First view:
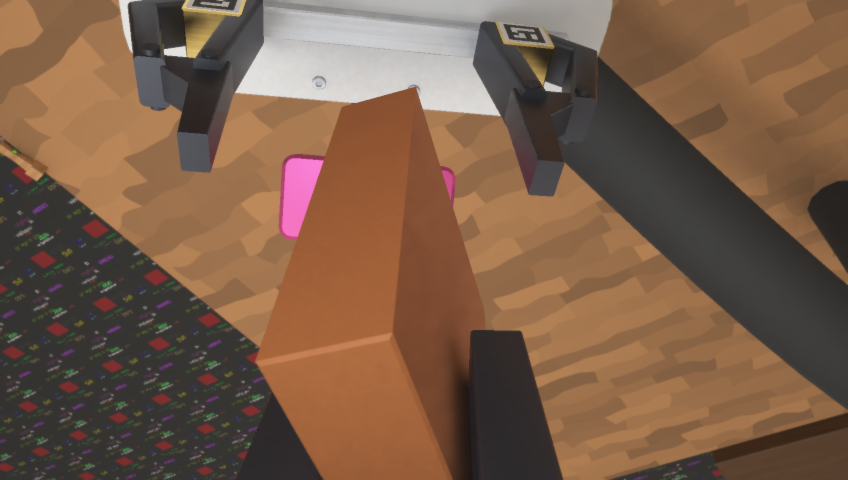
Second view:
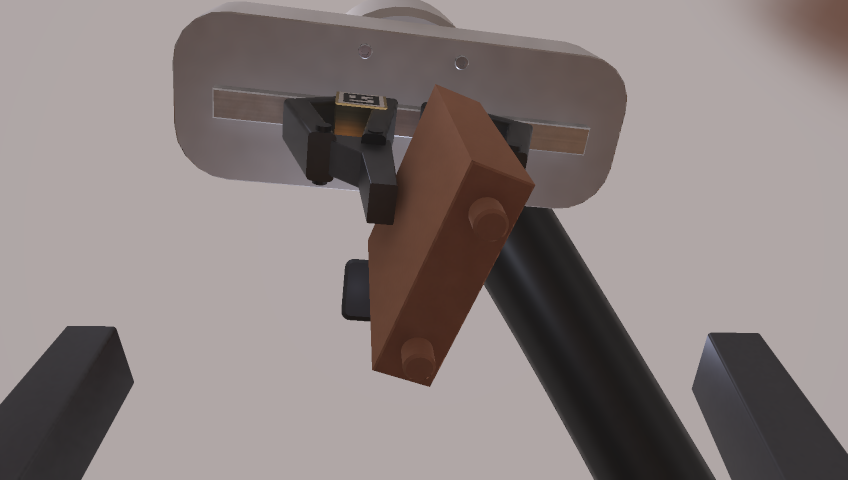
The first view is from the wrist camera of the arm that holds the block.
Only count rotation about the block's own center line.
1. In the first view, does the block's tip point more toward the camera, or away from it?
away
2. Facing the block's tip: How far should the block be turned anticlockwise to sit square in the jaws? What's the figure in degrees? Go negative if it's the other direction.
16
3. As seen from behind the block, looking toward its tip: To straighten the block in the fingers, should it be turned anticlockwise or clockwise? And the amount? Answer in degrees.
clockwise, 16°
